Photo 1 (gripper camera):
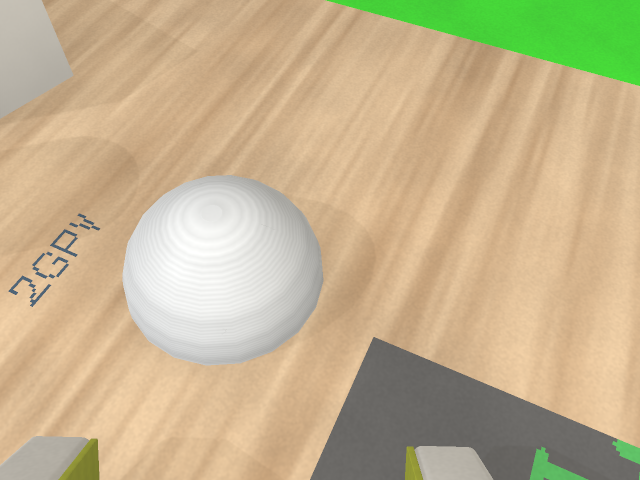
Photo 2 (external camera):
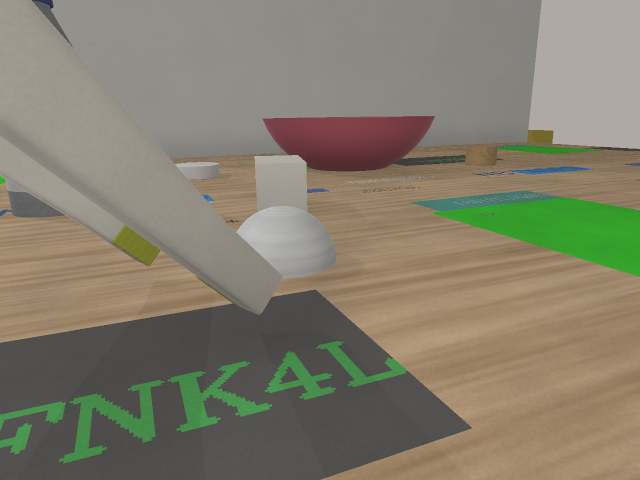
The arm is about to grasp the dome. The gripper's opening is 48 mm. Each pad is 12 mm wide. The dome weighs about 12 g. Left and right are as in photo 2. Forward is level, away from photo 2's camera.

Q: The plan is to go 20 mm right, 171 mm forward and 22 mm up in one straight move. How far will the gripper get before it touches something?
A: About 43 mm
